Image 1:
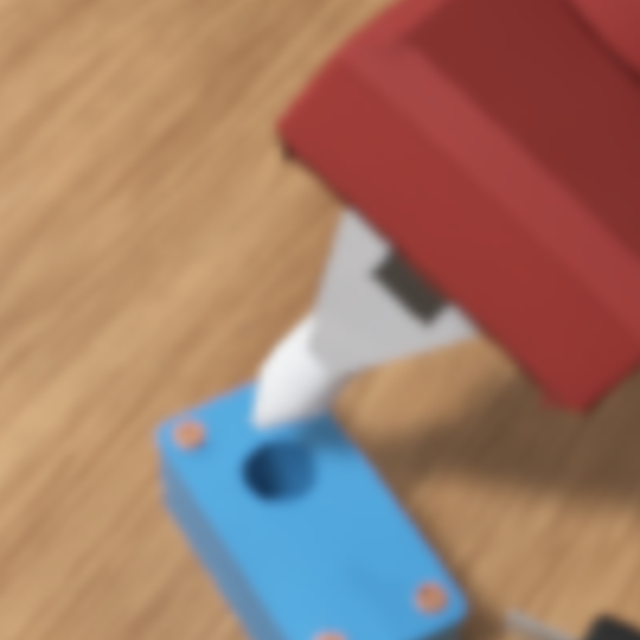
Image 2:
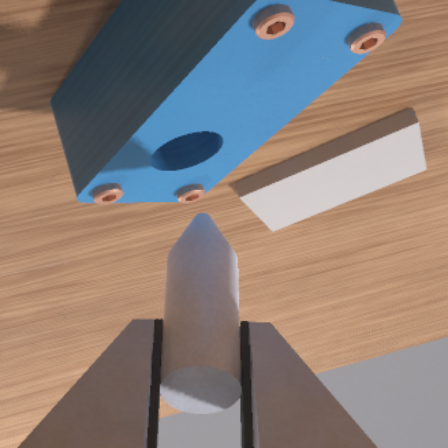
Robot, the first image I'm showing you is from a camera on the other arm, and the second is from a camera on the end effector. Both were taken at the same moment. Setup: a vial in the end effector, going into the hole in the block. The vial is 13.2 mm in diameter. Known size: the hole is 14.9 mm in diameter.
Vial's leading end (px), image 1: (261, 421)
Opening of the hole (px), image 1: (279, 471)
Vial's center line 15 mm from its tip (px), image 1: (305, 376)
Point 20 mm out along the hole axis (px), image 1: (280, 408)
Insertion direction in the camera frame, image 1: [0.01, 0.46, 0.89]
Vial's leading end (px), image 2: (202, 219)
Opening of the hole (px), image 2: (186, 151)
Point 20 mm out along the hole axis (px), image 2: (217, 245)
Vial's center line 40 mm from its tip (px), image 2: (200, 386)
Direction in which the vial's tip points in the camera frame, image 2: [0.03, -0.74, 0.67]
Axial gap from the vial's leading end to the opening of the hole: 12.7 mm
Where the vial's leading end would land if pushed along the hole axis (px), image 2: (184, 161)
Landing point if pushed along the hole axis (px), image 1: (261, 461)
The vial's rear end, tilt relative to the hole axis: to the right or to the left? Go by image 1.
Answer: Right
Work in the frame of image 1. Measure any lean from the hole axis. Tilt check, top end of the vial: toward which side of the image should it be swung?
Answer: Left
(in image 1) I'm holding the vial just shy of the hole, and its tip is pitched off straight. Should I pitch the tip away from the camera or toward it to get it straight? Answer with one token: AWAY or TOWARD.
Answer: AWAY
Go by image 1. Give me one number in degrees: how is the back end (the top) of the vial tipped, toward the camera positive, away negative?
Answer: -3°
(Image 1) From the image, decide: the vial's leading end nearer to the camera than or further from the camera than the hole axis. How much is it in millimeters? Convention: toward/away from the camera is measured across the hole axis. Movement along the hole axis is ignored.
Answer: Further, 2.4 mm
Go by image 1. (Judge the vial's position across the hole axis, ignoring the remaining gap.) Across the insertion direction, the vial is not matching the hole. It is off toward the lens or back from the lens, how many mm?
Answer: Back from the lens, 2.4 mm.
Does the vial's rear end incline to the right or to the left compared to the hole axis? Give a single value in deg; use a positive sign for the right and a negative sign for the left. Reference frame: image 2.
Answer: -12
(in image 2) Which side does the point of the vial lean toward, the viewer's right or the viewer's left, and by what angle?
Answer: The viewer's right, 12°
